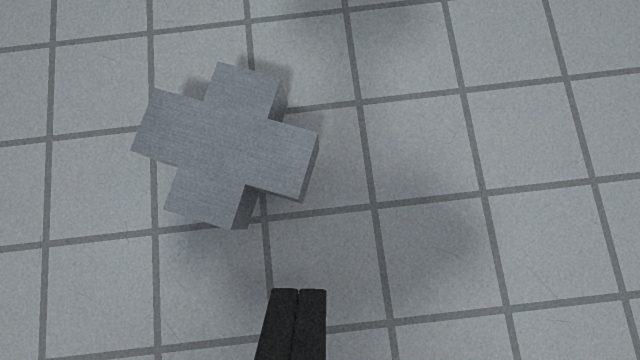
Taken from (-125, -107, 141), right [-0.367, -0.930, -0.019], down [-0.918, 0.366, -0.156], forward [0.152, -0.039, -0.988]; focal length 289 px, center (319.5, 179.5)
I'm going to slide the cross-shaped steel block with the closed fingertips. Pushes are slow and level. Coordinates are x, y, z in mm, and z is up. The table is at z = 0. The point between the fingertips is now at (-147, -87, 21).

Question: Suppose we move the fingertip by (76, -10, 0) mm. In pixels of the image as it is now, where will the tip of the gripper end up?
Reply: (257, 116)

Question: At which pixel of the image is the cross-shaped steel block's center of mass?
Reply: (233, 149)

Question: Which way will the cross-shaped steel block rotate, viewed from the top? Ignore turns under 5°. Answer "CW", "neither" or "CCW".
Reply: CCW
